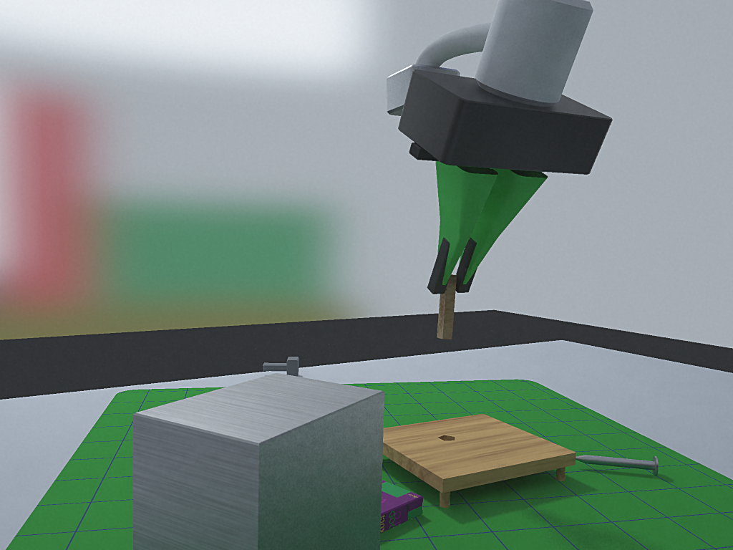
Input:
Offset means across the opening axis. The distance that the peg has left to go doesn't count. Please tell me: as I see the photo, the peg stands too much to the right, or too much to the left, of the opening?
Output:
Too much to the left
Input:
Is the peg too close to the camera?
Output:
Yes.
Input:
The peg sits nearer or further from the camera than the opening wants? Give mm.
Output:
Nearer, 4 mm.
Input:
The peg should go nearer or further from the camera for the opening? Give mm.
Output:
Further, 4 mm.
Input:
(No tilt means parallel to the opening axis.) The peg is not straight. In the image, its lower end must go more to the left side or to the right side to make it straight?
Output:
right
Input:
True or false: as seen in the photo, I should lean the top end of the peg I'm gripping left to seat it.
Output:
True
